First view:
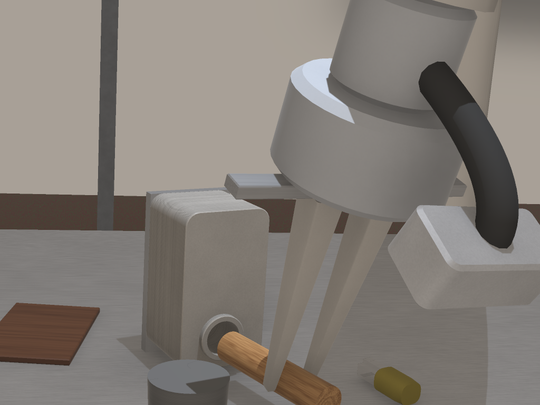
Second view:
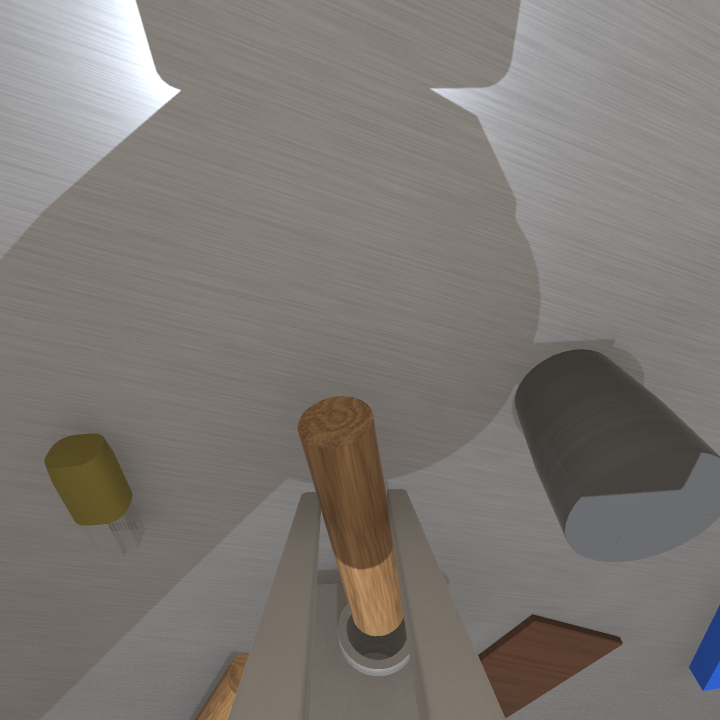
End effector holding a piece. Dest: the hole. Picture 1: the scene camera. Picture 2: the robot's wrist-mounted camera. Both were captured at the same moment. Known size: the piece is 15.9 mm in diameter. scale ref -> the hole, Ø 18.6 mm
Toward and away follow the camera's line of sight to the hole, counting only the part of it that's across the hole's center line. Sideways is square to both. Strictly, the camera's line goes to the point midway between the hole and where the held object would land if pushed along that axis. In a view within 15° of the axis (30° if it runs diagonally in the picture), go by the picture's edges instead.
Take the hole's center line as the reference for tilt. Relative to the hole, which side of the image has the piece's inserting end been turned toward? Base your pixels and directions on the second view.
Right

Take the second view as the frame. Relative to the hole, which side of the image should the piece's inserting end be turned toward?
Left

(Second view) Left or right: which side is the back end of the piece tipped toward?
Left

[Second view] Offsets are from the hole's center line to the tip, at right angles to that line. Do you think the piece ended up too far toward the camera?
No
